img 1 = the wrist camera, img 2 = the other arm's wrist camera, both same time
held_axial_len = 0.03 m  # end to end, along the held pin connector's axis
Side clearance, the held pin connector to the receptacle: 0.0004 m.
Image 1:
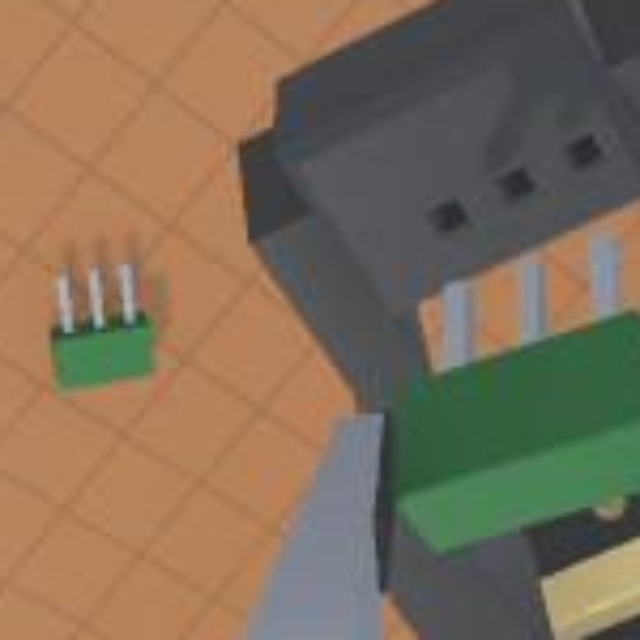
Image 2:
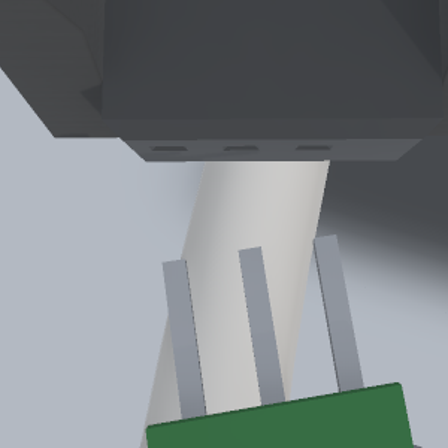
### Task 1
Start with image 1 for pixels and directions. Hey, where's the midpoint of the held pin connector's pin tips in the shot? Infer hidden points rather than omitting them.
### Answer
[530, 266]
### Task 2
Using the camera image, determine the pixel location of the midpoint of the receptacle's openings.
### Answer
[516, 186]
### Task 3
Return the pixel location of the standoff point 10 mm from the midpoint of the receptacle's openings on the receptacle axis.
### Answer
[525, 234]
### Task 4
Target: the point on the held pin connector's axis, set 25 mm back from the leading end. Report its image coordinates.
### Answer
[534, 450]
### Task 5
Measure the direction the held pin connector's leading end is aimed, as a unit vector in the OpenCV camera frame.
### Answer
[-0.01, -0.69, 0.72]
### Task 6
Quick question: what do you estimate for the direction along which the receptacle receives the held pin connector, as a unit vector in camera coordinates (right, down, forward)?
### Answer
[-0.09, -0.55, 0.83]
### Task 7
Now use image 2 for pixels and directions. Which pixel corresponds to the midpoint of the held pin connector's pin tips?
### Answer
[249, 250]
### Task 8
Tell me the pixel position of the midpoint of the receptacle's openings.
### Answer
[241, 148]
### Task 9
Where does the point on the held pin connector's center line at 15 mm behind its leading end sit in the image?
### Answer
[272, 397]
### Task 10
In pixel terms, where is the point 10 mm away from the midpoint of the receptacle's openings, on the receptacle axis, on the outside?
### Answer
[241, 239]
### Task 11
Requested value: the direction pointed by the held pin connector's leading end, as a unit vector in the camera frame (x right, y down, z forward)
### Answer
[-0.16, -0.94, 0.31]
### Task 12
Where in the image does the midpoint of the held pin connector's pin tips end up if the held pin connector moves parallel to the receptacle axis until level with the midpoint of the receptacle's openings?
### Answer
[249, 144]
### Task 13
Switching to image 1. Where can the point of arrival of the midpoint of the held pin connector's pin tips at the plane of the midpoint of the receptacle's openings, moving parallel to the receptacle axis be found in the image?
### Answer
[520, 211]
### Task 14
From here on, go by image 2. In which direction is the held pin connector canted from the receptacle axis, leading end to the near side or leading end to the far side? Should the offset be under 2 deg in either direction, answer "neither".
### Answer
far side
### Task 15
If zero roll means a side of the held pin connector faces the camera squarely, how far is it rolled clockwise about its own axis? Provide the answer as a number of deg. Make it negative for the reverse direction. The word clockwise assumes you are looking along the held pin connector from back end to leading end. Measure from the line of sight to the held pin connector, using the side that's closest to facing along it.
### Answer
1
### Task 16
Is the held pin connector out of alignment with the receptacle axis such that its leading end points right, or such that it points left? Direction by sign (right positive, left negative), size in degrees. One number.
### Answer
-9
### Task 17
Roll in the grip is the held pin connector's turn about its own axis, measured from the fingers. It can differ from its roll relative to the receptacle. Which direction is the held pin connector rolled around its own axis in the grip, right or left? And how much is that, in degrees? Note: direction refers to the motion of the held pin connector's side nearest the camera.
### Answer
left, 23 deg
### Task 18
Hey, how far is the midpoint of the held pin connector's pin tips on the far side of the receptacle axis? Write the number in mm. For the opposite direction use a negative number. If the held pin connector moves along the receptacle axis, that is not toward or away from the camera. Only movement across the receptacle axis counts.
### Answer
-3.0
